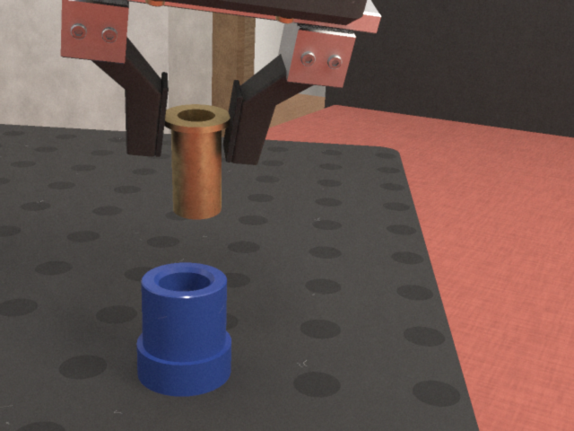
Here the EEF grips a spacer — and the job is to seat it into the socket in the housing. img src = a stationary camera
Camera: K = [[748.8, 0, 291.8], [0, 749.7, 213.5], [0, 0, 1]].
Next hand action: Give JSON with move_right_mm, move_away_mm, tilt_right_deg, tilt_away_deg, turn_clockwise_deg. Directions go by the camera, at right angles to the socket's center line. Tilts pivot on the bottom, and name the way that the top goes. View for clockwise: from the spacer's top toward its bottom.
{"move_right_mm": -4.3, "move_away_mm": 2.5, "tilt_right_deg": 1, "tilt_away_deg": 8, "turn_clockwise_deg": 0}
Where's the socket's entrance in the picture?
[184, 278]
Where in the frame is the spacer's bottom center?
[197, 208]
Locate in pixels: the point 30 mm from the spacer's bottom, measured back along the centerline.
[196, 122]
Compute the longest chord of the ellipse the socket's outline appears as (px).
52 px
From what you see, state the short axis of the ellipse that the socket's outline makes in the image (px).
21 px
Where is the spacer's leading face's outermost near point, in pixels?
[197, 219]
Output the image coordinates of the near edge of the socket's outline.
[184, 289]
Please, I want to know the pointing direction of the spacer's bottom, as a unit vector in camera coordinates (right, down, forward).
[-0.05, 0.89, 0.45]
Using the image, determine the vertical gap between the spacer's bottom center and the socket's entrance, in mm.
26.4 mm
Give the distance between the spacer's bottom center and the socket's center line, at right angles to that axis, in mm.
5.0 mm
